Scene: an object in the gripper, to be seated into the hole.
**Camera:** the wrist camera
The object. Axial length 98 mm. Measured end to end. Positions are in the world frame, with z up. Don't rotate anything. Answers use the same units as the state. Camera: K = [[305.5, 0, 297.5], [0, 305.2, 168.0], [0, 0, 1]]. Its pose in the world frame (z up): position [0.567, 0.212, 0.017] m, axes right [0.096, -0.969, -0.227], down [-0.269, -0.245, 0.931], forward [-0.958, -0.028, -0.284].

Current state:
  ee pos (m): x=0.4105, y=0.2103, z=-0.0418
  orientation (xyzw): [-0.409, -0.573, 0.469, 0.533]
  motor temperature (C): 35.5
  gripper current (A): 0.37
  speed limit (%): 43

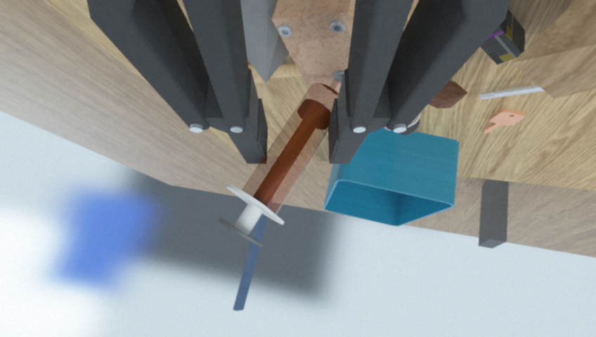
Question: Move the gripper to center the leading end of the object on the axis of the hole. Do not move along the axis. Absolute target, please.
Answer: x=0.4112, y=0.2072, z=-0.0418
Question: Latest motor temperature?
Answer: 35.5 C
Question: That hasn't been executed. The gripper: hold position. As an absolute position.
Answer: x=0.4105, y=0.2103, z=-0.0418
